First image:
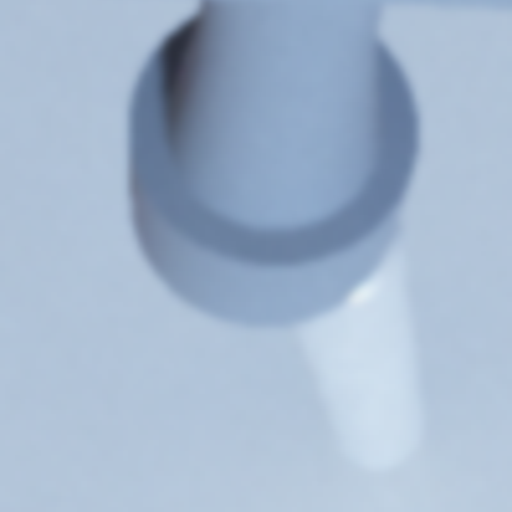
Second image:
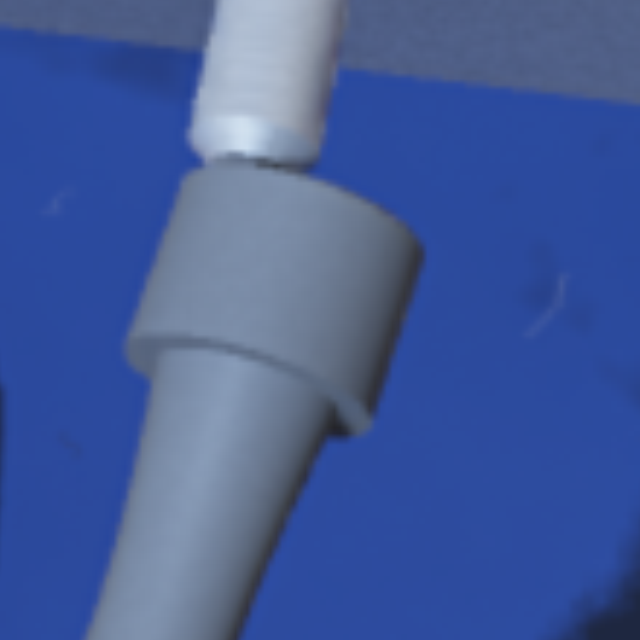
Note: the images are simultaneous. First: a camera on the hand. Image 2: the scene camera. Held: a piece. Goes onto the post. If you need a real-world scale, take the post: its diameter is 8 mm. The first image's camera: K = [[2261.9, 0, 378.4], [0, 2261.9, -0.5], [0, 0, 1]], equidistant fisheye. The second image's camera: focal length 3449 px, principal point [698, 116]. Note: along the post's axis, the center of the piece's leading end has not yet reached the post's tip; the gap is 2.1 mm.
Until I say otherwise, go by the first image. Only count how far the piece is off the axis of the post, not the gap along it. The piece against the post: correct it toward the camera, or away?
toward the camera
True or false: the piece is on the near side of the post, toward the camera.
False
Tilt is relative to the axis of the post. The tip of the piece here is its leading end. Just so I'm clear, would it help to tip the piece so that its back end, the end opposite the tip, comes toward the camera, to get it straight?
Yes
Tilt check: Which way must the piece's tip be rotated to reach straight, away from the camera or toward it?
The tip must be rotated 2° away from the camera.
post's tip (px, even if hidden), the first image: [332, 231]
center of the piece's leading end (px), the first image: [264, 200]
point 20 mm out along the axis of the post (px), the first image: [306, 123]
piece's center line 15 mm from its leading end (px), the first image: [277, 99]
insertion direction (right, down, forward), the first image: [0.04, 0.36, 0.93]
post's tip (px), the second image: [248, 170]
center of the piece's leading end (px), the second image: [305, 217]
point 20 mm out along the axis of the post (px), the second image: [184, 477]
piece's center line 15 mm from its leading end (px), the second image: [228, 446]
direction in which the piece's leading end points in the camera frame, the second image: [0.26, -0.89, 0.38]
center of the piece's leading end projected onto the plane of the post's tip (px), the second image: [311, 187]
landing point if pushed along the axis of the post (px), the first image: [267, 210]
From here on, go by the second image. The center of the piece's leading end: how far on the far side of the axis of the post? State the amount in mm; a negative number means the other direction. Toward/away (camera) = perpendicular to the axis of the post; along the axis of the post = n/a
1
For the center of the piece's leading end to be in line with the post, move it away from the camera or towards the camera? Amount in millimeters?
1 mm towards
